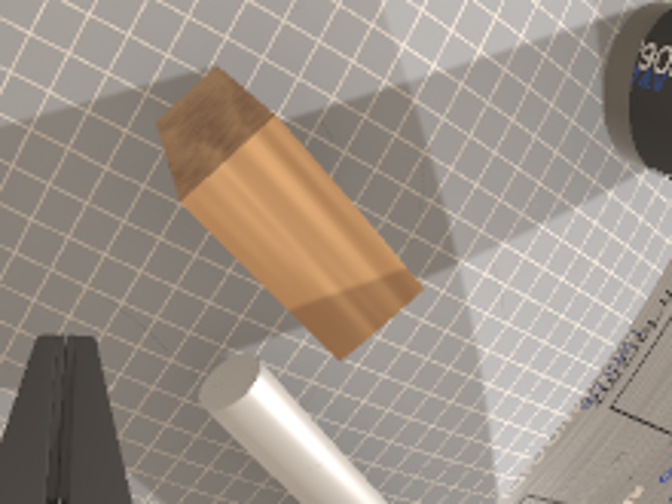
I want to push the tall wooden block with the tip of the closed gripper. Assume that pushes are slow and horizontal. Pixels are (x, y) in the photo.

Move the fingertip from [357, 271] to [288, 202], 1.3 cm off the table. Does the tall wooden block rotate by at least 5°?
No
